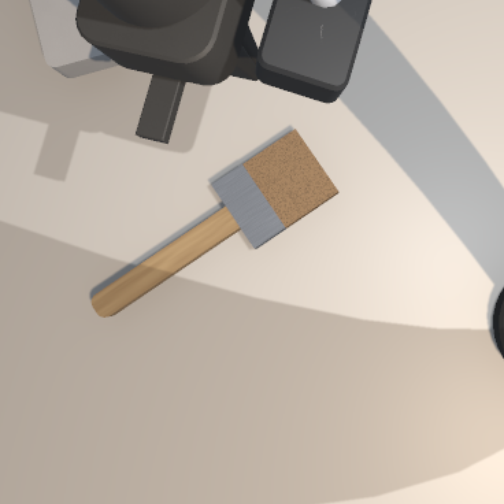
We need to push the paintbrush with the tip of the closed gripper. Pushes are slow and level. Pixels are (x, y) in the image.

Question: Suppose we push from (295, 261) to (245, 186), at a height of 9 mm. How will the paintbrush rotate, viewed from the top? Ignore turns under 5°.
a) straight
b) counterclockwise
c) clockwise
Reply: b
